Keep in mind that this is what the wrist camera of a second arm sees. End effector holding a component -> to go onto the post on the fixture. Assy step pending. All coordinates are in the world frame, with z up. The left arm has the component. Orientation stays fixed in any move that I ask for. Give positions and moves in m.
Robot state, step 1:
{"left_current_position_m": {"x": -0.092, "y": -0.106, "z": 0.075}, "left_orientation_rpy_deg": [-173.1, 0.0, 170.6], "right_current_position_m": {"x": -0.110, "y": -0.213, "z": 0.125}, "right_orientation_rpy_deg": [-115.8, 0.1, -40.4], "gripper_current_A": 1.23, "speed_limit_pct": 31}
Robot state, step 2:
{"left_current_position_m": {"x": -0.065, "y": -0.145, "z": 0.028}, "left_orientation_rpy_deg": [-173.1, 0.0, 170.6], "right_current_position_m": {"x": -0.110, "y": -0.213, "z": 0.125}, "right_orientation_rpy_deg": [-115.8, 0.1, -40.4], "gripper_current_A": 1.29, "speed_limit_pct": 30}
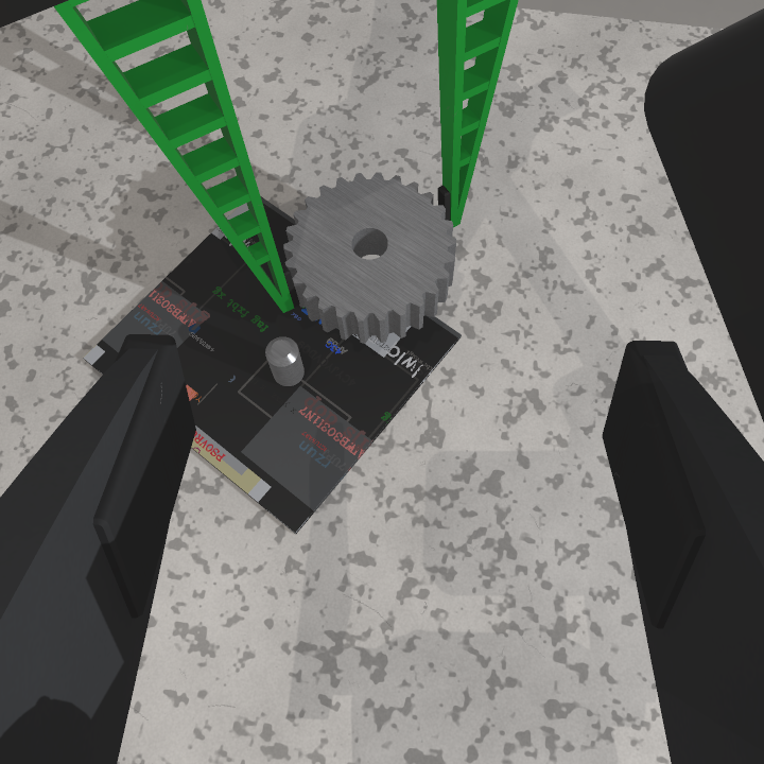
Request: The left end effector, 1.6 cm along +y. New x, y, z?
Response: {"x": -0.065, "y": -0.129, "z": 0.028}
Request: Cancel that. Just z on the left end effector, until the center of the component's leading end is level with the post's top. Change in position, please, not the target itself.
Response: {"x": 0.000, "y": 0.000, "z": -0.002}
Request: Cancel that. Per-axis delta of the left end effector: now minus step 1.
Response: {"x": 0.027, "y": -0.039, "z": -0.047}
